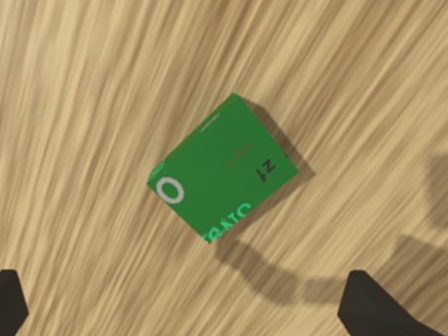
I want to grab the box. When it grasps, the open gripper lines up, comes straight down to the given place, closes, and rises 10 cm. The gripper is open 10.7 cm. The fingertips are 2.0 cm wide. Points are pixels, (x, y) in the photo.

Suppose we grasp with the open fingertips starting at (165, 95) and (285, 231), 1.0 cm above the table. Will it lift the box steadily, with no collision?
Yes.
